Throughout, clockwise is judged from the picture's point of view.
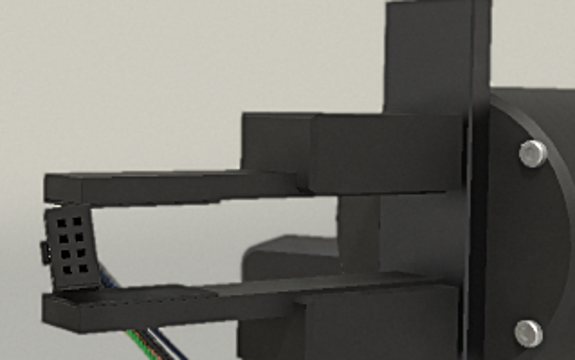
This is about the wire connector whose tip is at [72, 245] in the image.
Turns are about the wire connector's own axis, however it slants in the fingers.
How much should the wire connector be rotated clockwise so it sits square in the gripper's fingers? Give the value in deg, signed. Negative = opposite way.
8.3

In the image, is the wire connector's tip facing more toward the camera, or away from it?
Toward
